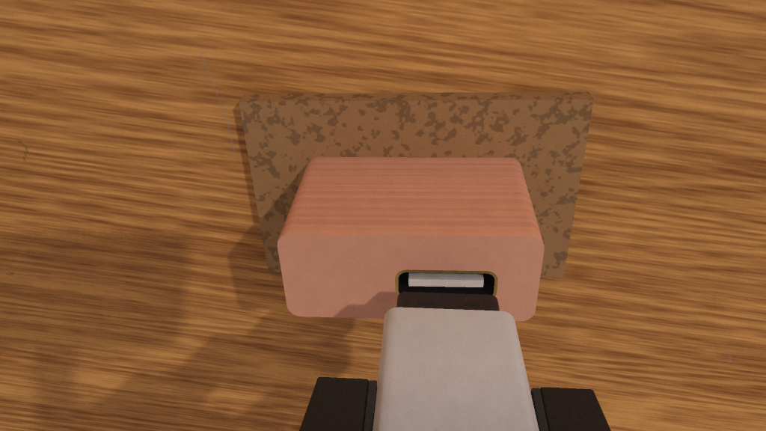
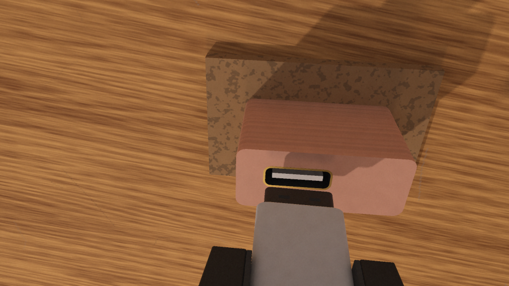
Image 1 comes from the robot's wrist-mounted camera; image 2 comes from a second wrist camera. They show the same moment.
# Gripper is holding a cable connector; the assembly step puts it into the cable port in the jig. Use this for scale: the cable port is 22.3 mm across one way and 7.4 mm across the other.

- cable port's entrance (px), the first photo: (445, 285)
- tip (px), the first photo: (446, 305)
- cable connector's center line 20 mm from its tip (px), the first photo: (450, 368)
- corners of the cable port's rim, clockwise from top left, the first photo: (398, 272), (495, 273), (493, 298), (398, 296)
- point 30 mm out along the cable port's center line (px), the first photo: (449, 385)
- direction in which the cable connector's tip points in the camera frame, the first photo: [0.07, -0.45, 0.89]
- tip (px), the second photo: (297, 196)
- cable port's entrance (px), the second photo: (297, 178)
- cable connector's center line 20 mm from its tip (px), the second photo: (299, 246)
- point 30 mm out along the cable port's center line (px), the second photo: (300, 244)
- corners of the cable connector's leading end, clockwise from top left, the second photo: (265, 185), (333, 191), (329, 206), (264, 200)
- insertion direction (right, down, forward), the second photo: [0.07, -0.54, 0.84]
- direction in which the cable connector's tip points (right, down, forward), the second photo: [0.07, -0.61, 0.79]
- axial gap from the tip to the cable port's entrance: 8 mm
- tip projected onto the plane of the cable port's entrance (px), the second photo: (297, 180)
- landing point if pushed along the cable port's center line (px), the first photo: (445, 281)
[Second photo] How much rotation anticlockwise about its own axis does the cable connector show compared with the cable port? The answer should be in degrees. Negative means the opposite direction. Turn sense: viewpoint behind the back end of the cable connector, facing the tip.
-1
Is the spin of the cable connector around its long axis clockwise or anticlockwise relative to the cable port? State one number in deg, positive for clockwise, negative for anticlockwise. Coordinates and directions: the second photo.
+1
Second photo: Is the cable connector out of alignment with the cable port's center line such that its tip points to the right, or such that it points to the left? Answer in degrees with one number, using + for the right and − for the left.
+1
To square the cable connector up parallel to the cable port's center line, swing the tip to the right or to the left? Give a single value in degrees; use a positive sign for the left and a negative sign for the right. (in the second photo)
+1
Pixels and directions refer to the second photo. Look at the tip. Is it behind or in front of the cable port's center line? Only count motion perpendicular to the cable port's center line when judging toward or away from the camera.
behind
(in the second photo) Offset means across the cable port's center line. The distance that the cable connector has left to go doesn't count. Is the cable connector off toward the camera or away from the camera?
away from the camera
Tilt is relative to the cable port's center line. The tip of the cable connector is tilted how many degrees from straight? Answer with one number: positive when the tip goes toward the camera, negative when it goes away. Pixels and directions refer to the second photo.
+5°
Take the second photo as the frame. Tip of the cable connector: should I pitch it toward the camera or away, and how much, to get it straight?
Away, 5°
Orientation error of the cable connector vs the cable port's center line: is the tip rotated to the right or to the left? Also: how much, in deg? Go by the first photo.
0°
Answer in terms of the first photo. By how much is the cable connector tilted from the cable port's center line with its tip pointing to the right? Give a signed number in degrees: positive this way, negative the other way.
0
